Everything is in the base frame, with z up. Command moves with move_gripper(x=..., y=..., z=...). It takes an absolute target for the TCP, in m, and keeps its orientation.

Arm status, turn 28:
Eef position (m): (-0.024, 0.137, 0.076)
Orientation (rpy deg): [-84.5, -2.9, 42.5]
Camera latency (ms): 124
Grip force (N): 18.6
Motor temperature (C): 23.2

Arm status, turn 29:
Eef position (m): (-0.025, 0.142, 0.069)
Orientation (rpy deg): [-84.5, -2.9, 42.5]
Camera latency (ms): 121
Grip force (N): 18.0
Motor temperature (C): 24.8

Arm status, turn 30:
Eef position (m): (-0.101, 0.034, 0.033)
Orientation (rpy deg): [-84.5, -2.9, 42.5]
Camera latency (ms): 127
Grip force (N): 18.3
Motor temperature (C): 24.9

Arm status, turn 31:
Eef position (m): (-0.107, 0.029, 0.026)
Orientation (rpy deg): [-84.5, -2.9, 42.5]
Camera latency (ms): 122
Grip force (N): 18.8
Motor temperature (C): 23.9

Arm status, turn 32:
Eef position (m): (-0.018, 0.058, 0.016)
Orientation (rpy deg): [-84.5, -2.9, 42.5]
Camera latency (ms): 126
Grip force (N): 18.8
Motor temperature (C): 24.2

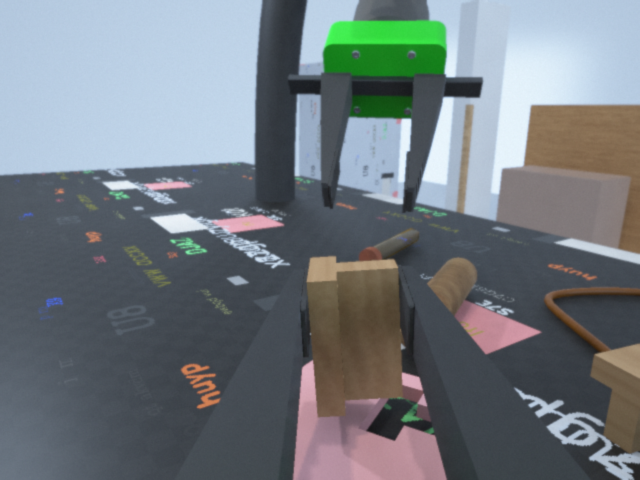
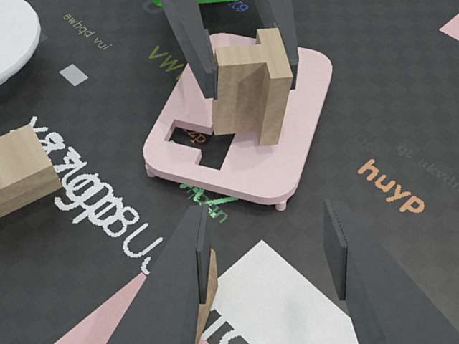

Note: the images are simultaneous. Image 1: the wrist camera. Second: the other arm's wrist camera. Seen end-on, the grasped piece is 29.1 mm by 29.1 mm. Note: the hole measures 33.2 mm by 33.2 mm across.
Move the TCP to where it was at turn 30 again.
move_gripper(x=-0.101, y=0.034, z=0.033)
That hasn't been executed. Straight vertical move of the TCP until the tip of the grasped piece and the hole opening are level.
move_gripper(x=-0.018, y=0.058, z=0.008)
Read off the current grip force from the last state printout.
18.8 N
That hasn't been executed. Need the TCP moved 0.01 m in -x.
move_gripper(x=-0.028, y=0.058, z=0.016)
